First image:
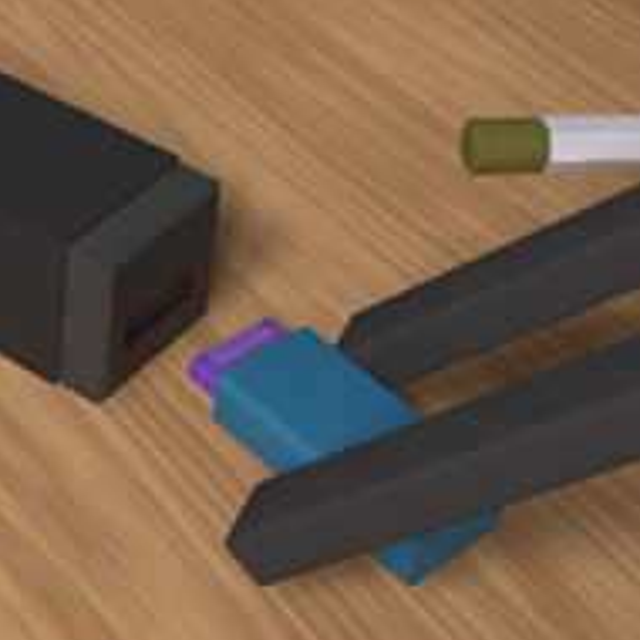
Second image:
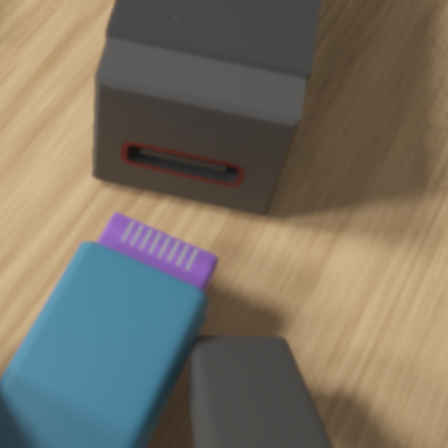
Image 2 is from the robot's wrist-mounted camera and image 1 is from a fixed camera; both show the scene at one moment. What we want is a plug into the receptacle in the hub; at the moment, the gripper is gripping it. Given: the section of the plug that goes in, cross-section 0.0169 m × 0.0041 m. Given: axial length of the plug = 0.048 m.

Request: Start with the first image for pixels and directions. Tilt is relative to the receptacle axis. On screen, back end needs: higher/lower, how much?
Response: Higher, 10°
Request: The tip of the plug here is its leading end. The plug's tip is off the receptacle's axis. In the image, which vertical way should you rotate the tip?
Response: Down
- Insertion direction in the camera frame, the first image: [-0.79, -0.37, 0.49]
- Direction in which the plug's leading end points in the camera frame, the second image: [0.42, -0.70, 0.58]
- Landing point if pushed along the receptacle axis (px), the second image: [182, 165]
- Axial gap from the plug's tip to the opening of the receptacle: 13 mm
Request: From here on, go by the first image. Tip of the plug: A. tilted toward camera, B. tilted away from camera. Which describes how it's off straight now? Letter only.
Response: B
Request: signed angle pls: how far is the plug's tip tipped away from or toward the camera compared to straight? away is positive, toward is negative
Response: +9°
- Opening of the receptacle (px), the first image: [160, 309]
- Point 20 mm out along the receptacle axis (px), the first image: [265, 365]
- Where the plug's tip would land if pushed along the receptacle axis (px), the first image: [160, 310]
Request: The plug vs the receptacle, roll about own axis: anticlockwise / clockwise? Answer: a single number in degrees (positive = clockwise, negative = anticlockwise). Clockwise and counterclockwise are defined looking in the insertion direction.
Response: -2
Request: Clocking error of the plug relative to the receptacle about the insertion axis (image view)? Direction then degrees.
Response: CCW 2 deg
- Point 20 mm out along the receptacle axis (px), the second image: [155, 280]
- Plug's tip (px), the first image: [229, 346]
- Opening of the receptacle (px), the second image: [182, 164]
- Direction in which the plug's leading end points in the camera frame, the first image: [-0.63, -0.46, 0.63]
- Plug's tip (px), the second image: [165, 239]
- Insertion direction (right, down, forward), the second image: [0.19, -0.77, 0.61]
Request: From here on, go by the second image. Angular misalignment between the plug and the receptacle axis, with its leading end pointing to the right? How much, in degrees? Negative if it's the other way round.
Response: 13
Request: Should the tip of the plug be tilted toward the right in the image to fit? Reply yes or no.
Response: no
